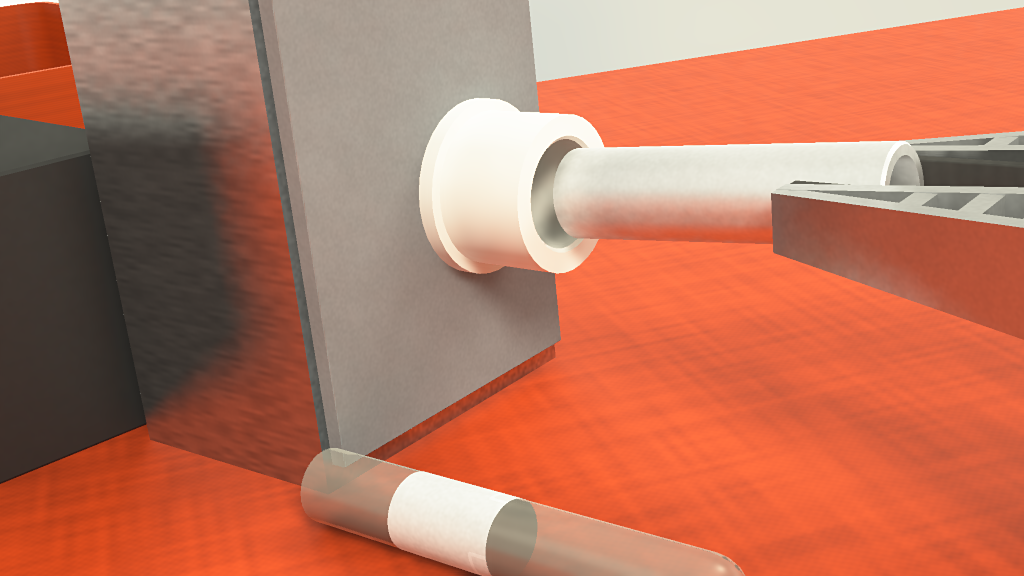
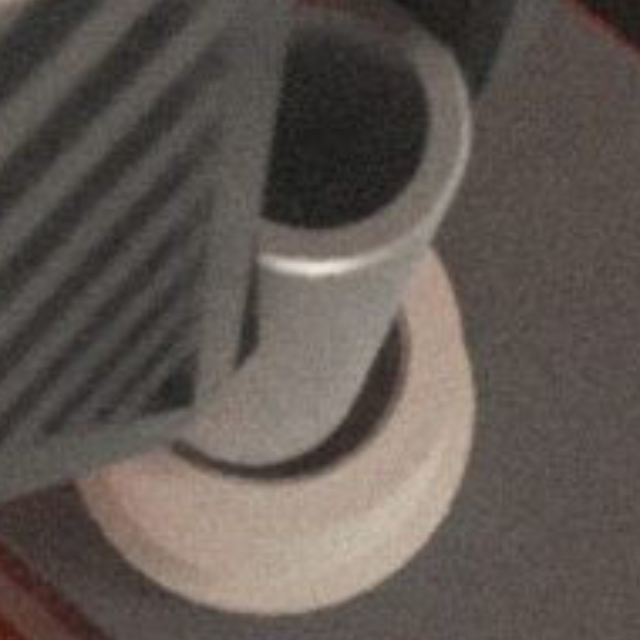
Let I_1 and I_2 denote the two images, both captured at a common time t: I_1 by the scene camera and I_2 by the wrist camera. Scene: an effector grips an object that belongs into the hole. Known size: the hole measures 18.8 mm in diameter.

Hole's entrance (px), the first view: (566,194)
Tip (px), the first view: (580,193)
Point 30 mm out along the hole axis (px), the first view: (721,209)
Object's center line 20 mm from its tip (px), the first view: (680,193)
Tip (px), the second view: (252,353)
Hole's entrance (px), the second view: (267,345)
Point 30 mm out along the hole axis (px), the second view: (266,218)
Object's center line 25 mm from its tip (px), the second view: (274,270)
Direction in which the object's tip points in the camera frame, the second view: [-0.05, 0.29, 0.96]
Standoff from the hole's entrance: 2 mm
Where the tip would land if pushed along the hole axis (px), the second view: (252,360)
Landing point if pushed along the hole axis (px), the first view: (571,192)

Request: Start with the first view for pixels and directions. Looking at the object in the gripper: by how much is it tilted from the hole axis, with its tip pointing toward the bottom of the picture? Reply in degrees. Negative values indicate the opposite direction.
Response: 4

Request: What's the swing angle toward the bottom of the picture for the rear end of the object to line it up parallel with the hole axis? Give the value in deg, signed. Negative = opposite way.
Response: 4

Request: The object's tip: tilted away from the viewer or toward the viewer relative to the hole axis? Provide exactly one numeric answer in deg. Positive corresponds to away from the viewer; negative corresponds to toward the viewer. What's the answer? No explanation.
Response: 1

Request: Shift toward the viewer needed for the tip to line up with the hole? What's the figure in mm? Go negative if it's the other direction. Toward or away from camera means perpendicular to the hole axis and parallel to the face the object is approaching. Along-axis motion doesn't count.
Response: 1

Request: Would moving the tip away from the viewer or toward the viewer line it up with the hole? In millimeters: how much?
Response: 1 mm toward
